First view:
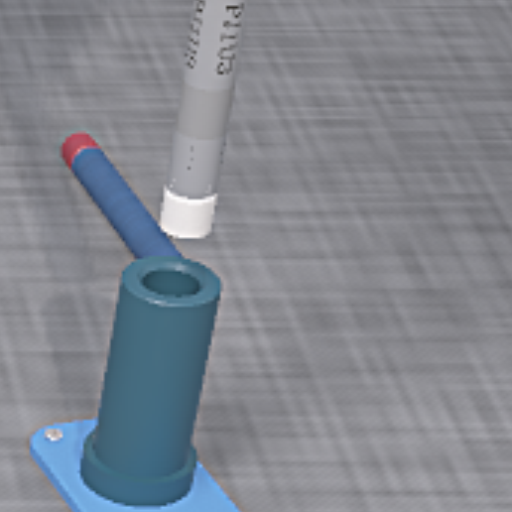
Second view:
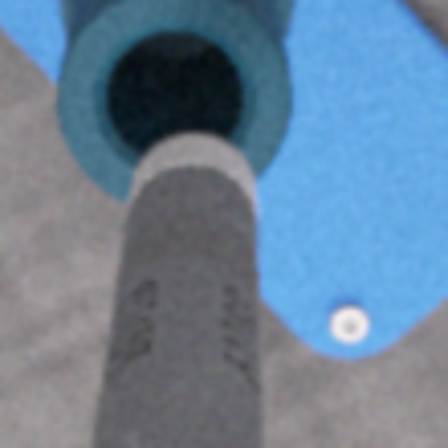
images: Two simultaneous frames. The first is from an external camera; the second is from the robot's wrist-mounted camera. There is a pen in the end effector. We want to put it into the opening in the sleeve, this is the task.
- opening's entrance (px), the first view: [171, 279]
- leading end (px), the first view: [184, 230]
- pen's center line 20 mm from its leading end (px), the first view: [198, 142]
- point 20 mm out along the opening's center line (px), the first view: [187, 195]
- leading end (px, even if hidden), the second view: [194, 192]
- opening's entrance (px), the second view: [174, 100]
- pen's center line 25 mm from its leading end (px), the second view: [188, 288]
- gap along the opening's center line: 14 mm
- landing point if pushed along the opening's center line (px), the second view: [193, 147]
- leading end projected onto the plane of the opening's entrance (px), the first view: [173, 290]
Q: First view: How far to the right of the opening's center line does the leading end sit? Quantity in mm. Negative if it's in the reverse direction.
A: 1
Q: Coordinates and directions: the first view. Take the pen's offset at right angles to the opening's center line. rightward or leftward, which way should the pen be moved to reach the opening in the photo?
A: leftward
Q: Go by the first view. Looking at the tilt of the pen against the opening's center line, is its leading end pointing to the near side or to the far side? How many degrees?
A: 0°
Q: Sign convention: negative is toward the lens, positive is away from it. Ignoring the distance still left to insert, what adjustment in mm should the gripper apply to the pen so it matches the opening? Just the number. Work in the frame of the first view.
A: 4
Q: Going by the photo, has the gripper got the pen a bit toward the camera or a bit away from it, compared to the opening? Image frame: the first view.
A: A bit toward the camera, 4 mm.
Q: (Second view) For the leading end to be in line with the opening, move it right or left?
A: left
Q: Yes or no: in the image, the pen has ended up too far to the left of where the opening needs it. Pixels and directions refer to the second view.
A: No
